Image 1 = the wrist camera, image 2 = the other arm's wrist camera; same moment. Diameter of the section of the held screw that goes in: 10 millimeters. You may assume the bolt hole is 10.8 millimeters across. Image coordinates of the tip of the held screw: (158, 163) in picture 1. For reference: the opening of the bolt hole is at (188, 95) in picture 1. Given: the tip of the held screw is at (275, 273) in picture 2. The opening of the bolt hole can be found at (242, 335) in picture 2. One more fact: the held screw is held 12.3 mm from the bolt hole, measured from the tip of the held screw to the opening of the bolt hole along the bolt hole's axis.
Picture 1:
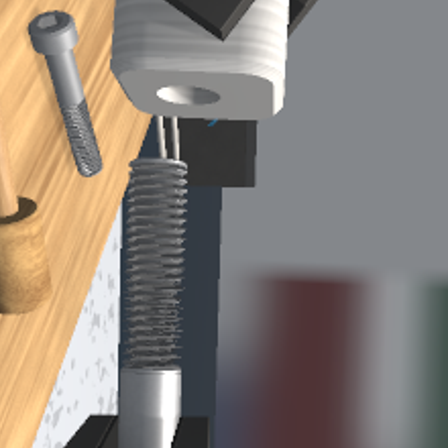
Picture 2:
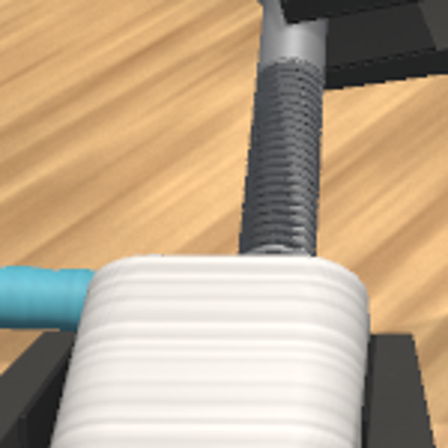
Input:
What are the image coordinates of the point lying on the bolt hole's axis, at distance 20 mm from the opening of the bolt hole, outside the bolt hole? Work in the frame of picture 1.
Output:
(180, 213)
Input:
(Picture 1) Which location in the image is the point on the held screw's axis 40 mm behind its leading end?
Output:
(149, 411)
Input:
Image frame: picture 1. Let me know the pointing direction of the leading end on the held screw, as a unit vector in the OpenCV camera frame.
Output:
[0.03, -1.00, 0.10]
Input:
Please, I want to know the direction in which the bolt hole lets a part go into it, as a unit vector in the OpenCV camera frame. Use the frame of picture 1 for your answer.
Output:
[0.06, -0.99, 0.11]
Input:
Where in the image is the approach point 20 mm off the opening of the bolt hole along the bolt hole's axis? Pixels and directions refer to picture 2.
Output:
(257, 205)
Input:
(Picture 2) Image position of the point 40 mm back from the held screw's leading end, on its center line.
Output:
(292, 53)
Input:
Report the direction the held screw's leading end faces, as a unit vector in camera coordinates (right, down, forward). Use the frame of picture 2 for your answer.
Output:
[0.00, 0.70, -0.71]
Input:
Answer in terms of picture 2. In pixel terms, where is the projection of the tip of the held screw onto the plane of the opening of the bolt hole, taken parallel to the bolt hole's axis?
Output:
(267, 356)
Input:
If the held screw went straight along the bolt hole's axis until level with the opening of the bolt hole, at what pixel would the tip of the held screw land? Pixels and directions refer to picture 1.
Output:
(163, 90)
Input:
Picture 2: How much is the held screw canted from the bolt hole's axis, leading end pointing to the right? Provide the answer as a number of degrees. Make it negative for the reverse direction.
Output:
1
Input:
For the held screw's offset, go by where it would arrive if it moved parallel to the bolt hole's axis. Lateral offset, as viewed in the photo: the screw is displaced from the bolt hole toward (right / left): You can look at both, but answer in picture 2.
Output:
Right
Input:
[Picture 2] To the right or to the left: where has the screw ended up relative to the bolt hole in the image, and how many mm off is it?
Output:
To the right, 3.1 mm
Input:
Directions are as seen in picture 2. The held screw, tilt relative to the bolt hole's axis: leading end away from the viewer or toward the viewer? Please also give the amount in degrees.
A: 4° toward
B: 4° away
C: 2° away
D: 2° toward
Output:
C
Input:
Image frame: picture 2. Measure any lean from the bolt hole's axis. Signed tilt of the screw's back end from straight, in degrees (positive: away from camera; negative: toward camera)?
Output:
-2°
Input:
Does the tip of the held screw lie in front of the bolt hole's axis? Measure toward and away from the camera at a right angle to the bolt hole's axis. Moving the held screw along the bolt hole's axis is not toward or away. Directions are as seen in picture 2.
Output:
no
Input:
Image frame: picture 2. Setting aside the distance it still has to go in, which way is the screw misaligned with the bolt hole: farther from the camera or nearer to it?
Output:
Farther
